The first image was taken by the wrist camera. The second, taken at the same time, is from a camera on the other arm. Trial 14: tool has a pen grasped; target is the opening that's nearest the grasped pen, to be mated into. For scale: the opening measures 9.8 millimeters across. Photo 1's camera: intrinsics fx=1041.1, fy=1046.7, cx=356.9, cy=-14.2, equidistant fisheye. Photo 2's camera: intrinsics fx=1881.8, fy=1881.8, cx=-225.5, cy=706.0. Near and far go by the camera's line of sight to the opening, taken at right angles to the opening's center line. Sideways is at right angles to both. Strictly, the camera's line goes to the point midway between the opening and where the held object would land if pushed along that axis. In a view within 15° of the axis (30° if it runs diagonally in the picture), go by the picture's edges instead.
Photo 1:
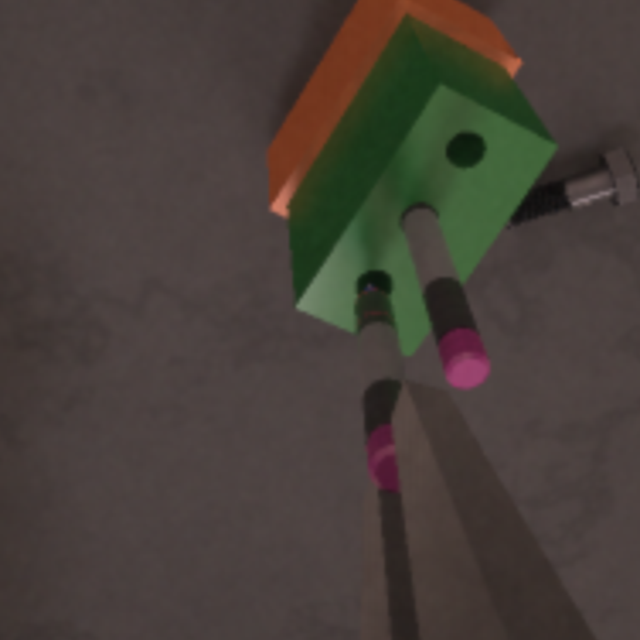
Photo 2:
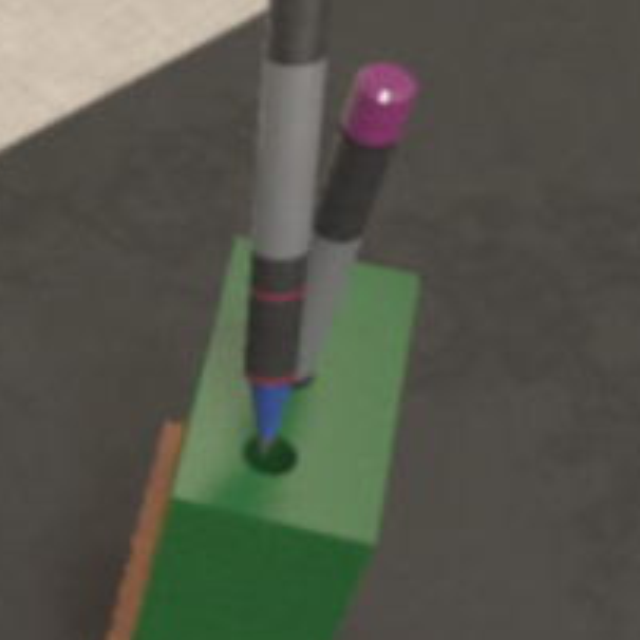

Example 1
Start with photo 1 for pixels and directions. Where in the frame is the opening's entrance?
(374, 286)
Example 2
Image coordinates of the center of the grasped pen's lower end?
(370, 286)
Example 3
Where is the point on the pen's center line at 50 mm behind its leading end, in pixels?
(380, 358)
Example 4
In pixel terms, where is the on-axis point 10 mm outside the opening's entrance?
(379, 308)
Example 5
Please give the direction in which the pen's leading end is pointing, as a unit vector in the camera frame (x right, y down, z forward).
[-0.03, -0.02, 1.00]
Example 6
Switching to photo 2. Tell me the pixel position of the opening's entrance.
(269, 454)
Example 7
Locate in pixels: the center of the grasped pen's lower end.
(263, 453)
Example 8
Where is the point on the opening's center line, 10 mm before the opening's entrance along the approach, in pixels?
(283, 414)
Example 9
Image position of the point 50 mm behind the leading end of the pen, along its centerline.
(284, 187)
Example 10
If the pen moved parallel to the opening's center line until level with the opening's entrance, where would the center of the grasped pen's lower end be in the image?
(263, 454)
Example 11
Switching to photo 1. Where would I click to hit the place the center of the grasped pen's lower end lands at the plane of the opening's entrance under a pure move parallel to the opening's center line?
(370, 285)
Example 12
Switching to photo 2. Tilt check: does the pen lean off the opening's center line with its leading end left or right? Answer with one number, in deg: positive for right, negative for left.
12
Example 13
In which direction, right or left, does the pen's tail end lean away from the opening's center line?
Left
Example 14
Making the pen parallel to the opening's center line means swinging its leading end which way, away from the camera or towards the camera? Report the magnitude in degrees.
Away, 10°
